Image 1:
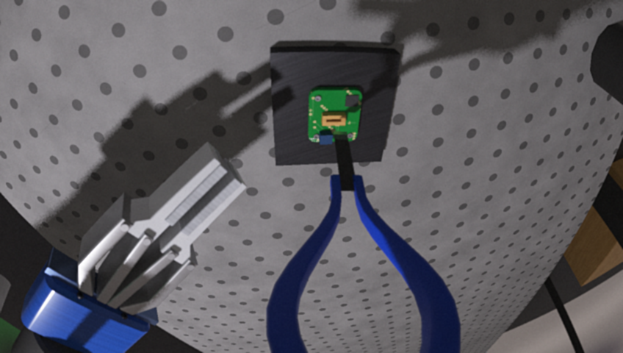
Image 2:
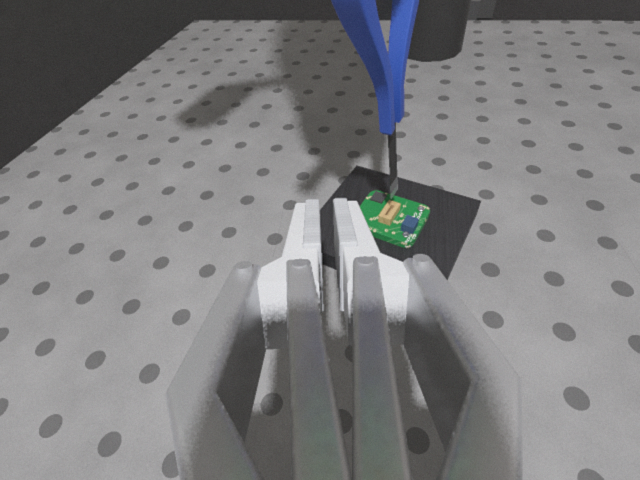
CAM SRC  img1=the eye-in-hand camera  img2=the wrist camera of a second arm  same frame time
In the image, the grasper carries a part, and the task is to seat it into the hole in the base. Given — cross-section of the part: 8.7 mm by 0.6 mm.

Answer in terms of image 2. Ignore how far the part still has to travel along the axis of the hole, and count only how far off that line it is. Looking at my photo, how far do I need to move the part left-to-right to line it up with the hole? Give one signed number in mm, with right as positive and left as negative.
-2 mm
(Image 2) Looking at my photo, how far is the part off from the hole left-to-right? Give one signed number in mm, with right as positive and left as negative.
+2 mm
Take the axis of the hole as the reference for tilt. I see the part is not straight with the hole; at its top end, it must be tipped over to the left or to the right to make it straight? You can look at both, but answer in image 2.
It must be tipped to the right.
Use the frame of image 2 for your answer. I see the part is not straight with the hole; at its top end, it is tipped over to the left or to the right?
It is tipped to the left.
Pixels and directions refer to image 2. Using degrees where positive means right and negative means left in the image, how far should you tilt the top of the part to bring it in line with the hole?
5°
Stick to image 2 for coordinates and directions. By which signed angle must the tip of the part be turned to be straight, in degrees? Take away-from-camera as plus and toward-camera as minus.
-4°
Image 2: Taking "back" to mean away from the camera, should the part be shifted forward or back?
forward
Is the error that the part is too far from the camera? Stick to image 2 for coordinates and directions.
Yes
